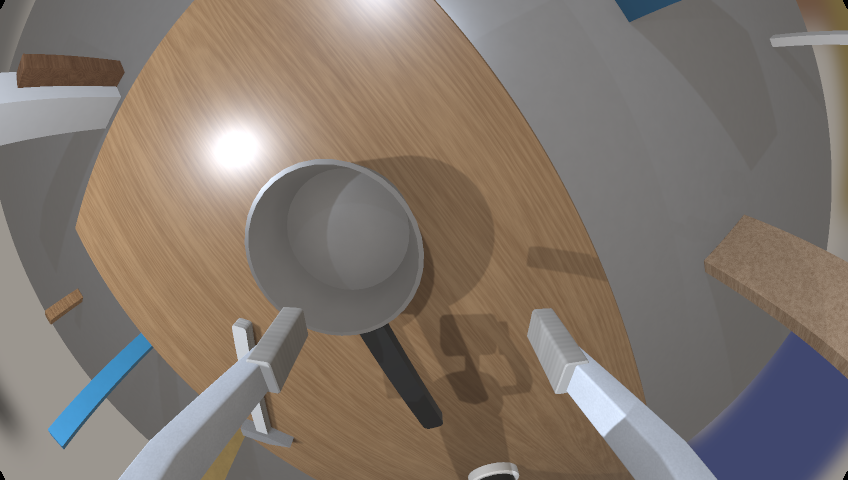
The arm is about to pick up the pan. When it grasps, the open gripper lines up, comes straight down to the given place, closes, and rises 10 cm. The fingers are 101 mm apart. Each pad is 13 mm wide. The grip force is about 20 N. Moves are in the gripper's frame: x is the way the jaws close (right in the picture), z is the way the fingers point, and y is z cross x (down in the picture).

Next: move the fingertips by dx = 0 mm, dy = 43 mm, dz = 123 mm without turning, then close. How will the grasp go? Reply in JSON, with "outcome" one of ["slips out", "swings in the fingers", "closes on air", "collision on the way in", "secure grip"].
{"outcome": "swings in the fingers"}
